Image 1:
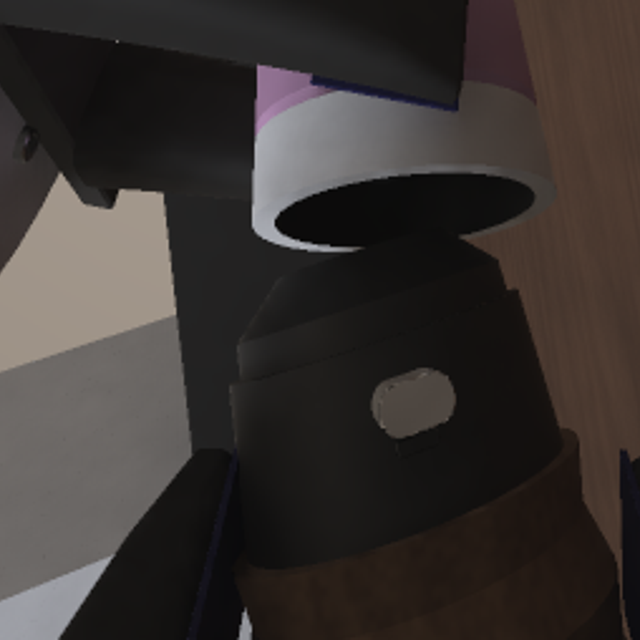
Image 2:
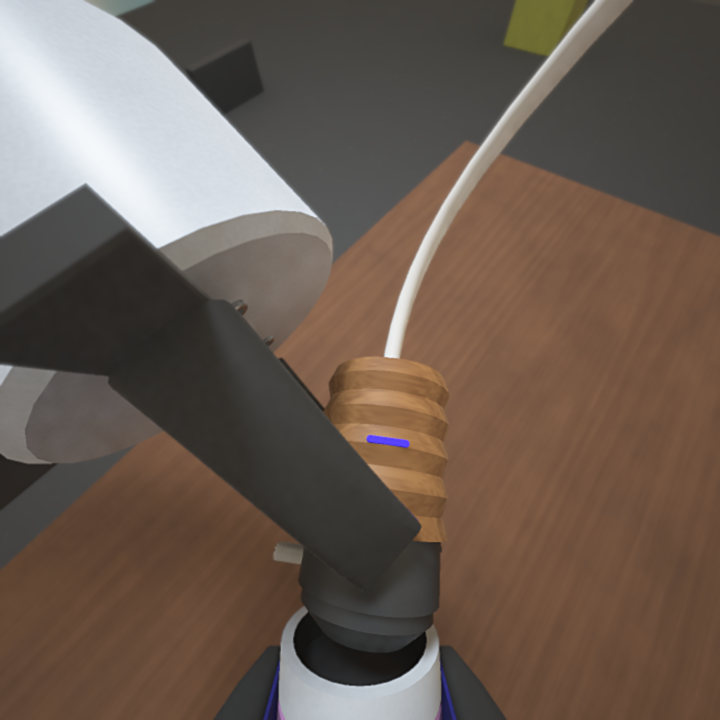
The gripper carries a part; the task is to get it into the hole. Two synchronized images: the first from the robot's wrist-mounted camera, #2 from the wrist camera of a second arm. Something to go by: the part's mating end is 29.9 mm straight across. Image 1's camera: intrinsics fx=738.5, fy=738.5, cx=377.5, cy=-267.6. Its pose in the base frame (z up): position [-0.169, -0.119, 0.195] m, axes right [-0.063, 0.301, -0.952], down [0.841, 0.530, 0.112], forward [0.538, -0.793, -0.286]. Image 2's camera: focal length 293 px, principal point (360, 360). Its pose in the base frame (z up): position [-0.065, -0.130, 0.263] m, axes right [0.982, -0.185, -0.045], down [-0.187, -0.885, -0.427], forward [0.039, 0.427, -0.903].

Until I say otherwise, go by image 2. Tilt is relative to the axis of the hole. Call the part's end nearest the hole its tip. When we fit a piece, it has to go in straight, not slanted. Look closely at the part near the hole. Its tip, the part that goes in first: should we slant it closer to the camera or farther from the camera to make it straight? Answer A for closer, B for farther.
B
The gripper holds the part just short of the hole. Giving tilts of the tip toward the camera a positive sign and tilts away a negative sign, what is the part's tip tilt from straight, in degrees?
+11°
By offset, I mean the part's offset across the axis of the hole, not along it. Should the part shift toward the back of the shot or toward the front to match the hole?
Toward the back
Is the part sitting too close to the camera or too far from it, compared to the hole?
Too close
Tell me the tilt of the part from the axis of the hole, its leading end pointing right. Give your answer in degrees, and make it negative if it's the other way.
-8
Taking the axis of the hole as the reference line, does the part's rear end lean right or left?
right
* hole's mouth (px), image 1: (405, 214)
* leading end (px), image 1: (361, 252)
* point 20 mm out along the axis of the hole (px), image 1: (427, 448)
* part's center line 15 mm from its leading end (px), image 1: (396, 424)
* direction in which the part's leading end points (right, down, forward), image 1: [-0.25, -0.77, 0.59]
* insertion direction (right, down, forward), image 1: [-0.08, -0.69, 0.72]
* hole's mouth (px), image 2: (359, 630)
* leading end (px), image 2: (363, 629)
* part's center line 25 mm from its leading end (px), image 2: (376, 504)
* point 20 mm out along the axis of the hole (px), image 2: (359, 536)
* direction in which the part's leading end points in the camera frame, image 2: [-0.14, 0.91, -0.40]
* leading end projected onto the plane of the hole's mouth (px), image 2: (363, 647)
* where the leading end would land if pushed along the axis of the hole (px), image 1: (359, 219)
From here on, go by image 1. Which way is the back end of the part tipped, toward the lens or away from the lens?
Away from the lens
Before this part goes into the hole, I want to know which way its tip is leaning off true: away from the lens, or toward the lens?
Toward the lens
